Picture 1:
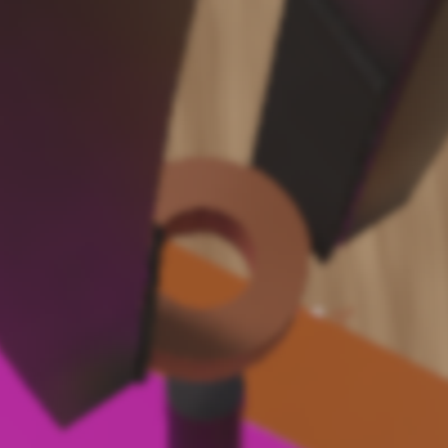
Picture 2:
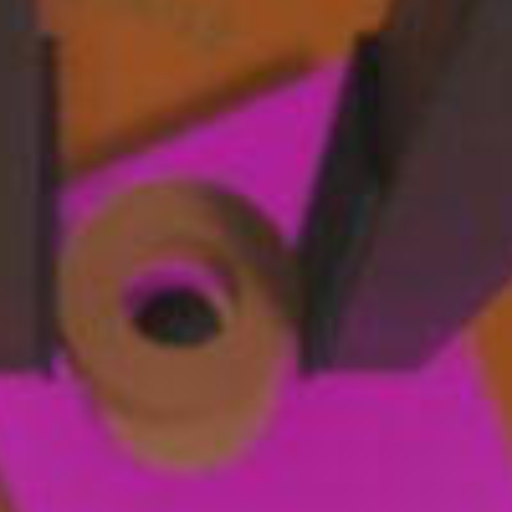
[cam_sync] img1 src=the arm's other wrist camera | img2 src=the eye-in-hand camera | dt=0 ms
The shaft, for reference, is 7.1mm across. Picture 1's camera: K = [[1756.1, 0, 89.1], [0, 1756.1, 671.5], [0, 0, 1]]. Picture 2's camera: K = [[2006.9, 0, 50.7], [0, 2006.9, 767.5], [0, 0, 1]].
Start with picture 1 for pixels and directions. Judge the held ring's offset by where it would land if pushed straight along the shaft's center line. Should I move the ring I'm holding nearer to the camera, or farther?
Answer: I should move it nearer.
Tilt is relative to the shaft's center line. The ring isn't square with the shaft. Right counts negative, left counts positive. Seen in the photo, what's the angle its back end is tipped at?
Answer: -3.8°
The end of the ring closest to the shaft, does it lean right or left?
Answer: It leans left.
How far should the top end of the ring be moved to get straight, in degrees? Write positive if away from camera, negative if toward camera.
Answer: +14.6°
